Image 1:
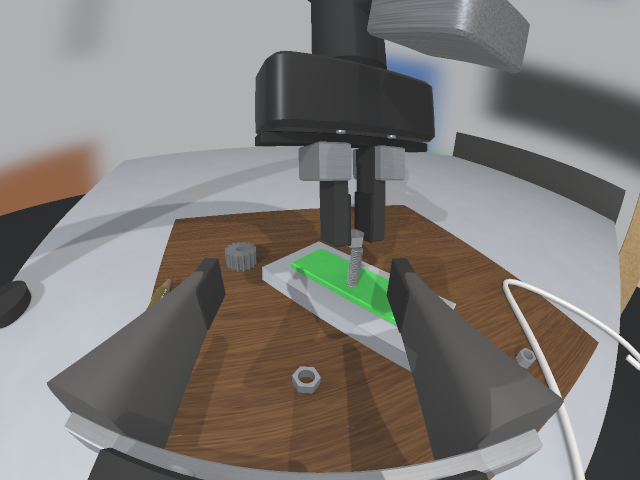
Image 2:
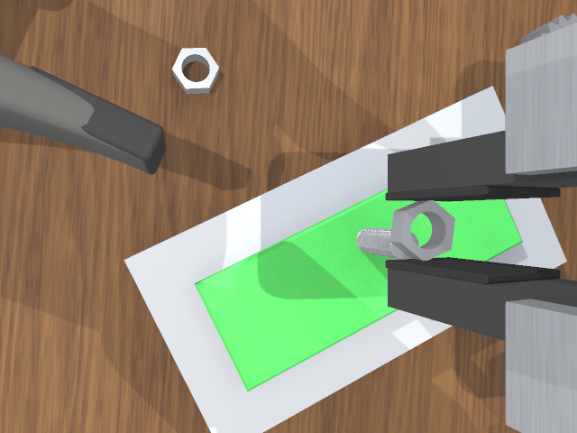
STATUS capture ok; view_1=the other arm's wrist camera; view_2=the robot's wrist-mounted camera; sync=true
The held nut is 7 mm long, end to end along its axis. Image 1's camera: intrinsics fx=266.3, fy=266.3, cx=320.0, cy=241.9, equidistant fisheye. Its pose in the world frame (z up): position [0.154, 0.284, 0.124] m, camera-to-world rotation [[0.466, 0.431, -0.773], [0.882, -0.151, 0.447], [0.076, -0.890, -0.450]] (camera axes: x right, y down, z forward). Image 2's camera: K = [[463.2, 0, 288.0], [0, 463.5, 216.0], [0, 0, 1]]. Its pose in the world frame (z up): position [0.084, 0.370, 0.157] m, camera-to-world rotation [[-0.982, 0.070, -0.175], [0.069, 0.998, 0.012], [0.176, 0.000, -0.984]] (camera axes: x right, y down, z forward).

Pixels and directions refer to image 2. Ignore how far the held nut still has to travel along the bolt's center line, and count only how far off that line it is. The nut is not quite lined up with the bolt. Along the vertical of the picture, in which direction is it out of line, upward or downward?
Upward
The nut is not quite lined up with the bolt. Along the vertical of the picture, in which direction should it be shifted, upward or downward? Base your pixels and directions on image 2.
Downward
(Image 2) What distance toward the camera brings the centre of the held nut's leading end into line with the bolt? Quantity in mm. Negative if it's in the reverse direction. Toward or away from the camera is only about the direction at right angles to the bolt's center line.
0.3
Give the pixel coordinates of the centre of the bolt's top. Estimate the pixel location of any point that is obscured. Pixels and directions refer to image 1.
(357, 248)
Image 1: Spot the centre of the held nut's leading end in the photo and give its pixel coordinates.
(352, 242)
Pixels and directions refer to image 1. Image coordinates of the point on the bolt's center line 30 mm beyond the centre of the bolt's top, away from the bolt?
(364, 204)
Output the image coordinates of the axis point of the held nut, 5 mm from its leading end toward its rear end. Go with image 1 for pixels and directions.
(353, 235)
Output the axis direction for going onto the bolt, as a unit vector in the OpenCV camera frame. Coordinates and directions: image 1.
[-0.08, 0.89, 0.45]
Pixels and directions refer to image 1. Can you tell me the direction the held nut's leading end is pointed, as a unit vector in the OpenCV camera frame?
[-0.08, 0.89, 0.45]
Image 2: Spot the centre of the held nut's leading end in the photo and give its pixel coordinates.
(415, 229)
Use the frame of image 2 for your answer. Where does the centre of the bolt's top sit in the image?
(405, 245)
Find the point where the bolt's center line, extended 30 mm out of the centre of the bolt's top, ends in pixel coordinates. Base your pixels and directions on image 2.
(470, 255)
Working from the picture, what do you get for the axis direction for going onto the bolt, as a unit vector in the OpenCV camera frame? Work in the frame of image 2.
[-0.18, 0.00, 0.98]
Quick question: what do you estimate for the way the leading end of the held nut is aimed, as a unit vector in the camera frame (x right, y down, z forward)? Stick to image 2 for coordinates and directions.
[-0.18, 0.00, 0.98]
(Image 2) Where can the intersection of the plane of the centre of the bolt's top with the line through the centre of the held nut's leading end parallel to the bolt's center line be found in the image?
(407, 229)
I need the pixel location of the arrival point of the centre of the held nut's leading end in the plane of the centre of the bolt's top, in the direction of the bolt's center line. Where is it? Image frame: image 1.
(351, 249)
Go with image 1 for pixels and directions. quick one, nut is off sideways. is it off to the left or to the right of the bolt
to the left
